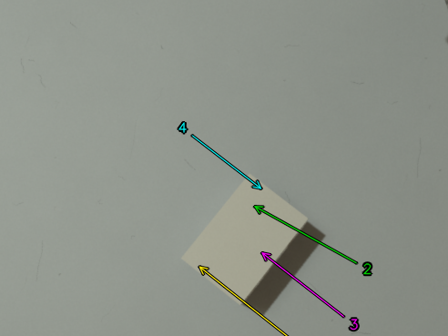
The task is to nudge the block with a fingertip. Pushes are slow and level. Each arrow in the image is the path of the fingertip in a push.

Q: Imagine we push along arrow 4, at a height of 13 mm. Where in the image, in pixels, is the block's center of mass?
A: (245, 241)

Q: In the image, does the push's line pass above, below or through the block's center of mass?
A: Above it

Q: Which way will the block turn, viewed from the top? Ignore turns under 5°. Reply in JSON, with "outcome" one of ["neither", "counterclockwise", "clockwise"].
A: {"outcome": "clockwise"}
